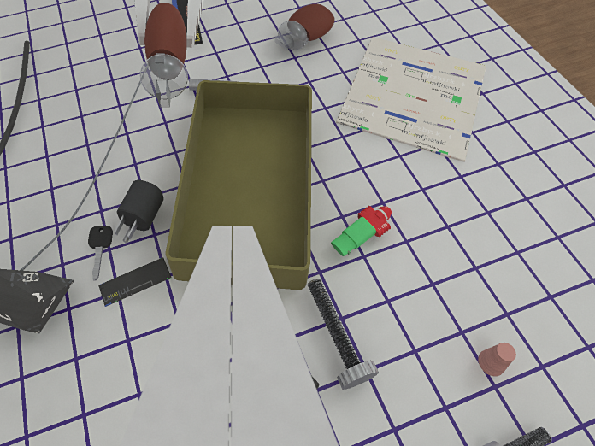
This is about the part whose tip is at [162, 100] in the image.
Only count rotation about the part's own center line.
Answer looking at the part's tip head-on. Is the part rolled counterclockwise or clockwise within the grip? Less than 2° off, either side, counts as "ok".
counterclockwise
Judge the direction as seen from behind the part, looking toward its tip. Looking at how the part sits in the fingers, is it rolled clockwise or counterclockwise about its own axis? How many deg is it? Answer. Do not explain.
8.0° clockwise
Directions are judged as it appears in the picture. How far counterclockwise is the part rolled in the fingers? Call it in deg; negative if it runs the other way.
8.0
